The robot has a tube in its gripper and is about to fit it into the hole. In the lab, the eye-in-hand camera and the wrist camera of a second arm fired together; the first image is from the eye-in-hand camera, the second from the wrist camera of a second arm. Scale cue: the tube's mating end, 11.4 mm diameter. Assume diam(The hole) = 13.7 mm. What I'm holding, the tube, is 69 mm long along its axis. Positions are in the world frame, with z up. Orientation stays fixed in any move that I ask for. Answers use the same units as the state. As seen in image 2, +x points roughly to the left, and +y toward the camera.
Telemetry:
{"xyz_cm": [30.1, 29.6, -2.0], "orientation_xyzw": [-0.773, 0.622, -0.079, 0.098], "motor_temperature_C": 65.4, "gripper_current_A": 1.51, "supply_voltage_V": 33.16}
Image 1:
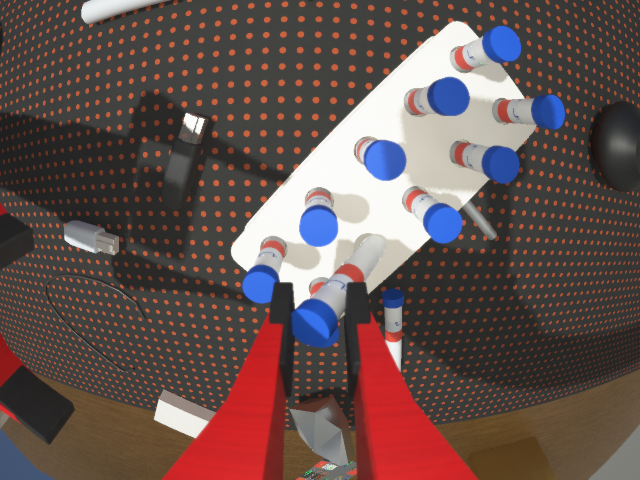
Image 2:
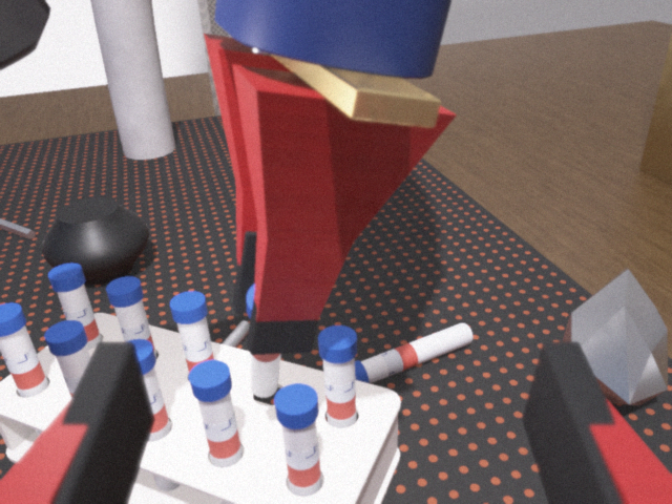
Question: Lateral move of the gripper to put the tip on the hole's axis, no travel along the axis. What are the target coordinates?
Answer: [29.9, 29.9, -2.0]
